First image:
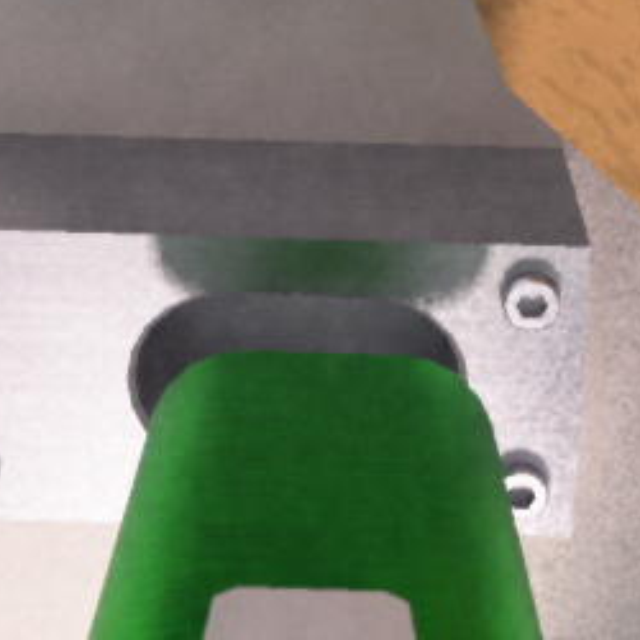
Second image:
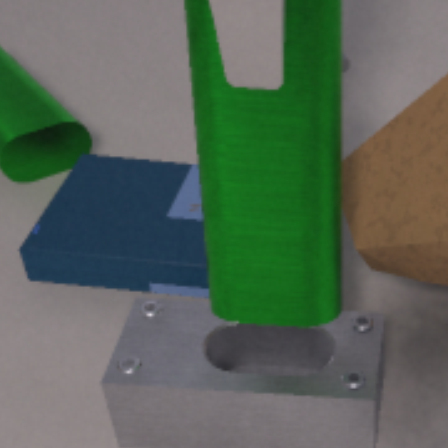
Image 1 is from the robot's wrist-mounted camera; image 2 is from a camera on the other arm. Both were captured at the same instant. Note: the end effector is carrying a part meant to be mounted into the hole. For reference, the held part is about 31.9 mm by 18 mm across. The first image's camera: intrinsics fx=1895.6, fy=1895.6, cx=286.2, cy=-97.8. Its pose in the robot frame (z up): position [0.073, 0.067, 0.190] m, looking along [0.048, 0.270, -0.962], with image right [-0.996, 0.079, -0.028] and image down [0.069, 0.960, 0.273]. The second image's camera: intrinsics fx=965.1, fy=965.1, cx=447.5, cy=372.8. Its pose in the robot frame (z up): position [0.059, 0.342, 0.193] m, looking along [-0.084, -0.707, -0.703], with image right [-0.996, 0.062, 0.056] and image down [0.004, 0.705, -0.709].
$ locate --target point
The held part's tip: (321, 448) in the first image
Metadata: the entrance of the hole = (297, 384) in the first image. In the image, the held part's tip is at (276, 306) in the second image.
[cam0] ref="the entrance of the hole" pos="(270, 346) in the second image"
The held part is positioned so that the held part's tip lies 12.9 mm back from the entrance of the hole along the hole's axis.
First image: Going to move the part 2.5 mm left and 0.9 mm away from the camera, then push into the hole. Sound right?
No. Tilt the part's back end 11.9° away from the camera, pivoting on its tip. Then make that move, and slide it straight in.

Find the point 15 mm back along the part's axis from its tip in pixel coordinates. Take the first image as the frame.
(319, 512)

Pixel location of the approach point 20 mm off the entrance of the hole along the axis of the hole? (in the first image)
(292, 501)

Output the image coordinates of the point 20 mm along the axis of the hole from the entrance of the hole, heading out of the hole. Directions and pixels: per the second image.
(263, 285)

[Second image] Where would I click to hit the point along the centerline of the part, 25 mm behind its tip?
(272, 211)

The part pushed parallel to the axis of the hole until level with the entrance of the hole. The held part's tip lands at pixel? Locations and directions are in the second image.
(280, 345)

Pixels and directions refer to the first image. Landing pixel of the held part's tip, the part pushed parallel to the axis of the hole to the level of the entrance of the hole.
(322, 376)
